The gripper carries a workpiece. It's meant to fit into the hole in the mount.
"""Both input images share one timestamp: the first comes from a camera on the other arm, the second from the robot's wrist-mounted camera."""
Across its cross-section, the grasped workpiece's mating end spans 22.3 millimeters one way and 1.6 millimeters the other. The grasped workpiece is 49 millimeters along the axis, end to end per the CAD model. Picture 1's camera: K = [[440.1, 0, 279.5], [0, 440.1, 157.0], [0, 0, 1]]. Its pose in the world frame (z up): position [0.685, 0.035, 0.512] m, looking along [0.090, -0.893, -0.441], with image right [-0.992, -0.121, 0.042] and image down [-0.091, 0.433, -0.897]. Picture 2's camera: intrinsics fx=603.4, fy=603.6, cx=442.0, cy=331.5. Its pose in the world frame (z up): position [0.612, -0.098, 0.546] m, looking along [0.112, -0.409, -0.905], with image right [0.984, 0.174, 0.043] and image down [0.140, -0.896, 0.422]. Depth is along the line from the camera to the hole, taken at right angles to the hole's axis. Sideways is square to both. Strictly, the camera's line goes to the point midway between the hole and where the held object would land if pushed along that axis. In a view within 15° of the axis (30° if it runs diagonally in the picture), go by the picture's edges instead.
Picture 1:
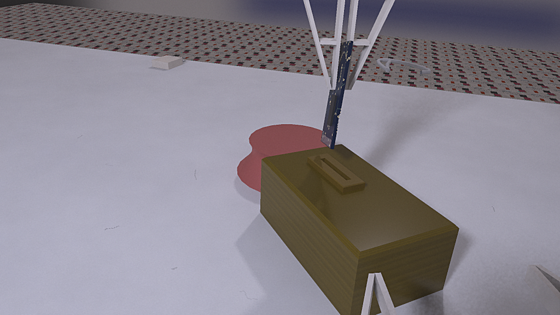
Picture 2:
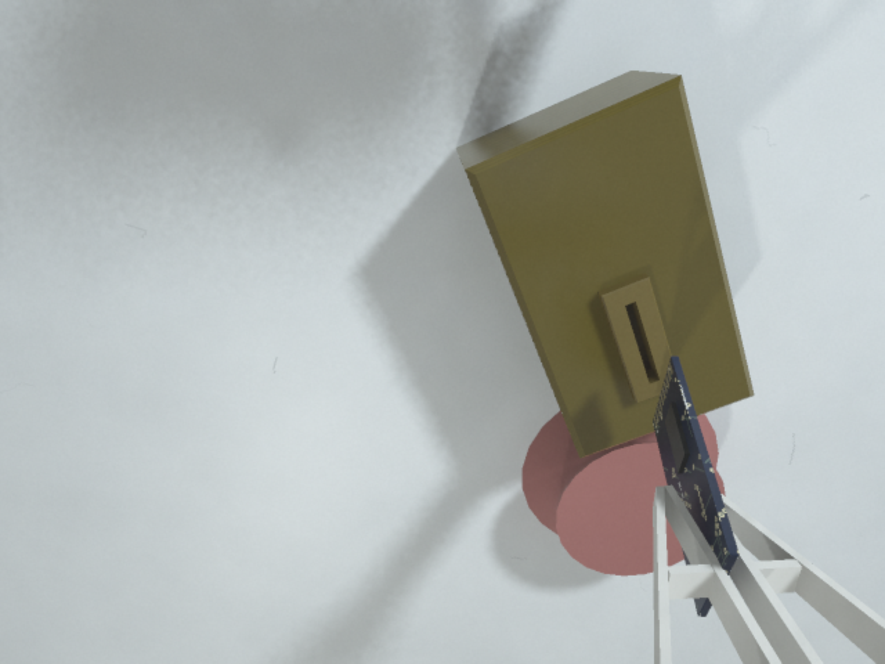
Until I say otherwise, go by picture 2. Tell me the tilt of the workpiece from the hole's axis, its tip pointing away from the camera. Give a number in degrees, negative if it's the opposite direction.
-7

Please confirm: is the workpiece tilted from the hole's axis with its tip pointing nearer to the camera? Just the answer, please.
yes

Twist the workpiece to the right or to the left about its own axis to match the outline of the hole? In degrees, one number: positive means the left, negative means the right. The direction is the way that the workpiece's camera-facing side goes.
21

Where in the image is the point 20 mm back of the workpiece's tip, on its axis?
[682, 457]

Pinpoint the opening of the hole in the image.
[642, 344]

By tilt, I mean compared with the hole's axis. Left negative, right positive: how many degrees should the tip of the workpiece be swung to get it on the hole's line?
-15°

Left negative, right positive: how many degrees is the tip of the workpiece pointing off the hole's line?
15°

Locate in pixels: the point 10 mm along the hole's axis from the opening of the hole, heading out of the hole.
[657, 363]

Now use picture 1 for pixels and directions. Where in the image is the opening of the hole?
[335, 168]

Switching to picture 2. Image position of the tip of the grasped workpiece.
[664, 390]

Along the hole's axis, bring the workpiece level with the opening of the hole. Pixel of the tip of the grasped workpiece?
[651, 372]

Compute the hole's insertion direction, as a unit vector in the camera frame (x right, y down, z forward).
[-0.04, -0.42, 0.91]

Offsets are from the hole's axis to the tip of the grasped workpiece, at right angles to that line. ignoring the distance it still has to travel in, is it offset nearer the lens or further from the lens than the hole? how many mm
further from the lens, 8.5 mm

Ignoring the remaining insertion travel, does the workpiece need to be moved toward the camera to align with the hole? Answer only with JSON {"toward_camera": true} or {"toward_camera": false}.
{"toward_camera": true}

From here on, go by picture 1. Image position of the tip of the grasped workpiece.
[326, 145]

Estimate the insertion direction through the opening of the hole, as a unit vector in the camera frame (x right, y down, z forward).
[-0.04, 0.90, 0.44]

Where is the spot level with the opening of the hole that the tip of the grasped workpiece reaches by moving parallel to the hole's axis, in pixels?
[325, 160]

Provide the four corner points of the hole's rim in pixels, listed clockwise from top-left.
[320, 158], [324, 158], [351, 179], [346, 180]

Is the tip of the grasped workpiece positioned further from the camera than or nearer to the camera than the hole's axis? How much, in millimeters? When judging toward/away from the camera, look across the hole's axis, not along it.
7.3 mm further

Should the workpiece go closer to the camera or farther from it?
Closer

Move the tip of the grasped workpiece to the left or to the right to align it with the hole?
right

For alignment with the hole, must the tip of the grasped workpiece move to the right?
yes
